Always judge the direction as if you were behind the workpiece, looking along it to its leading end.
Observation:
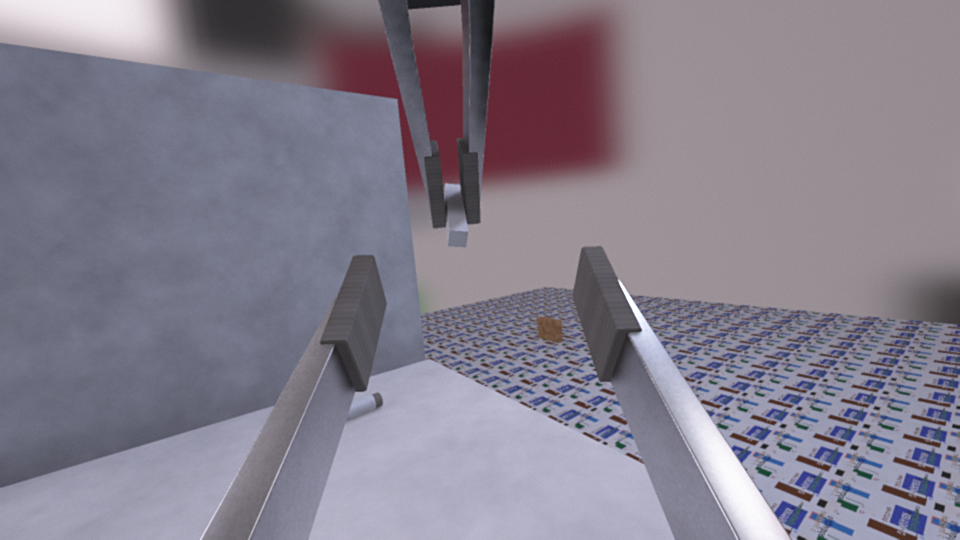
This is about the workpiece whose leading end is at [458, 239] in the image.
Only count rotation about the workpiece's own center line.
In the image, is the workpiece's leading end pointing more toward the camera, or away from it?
Toward
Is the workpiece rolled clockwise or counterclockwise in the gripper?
Counterclockwise
